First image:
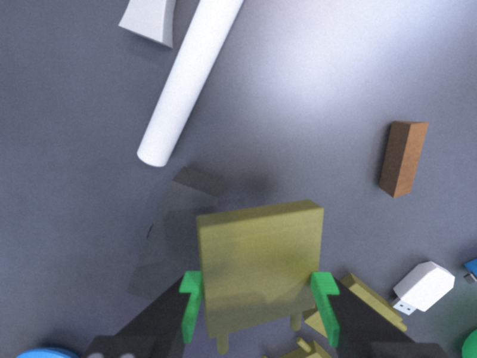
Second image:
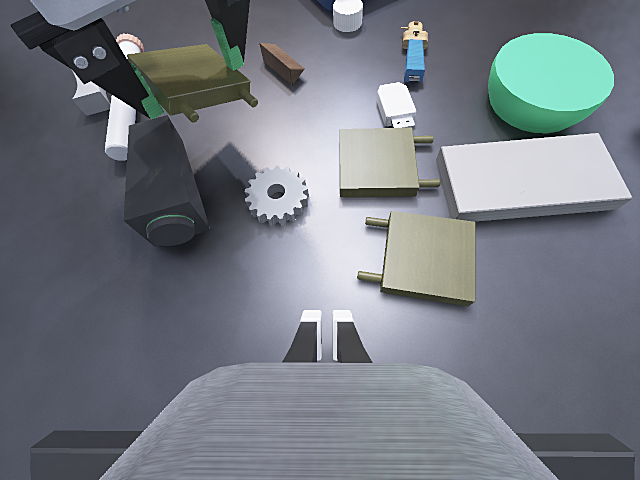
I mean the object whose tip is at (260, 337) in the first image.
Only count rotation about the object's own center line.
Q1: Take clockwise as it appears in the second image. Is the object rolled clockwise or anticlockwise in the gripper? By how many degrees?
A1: Clockwise, 20 deg
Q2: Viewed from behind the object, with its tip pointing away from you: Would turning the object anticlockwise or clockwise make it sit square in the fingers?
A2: Clockwise
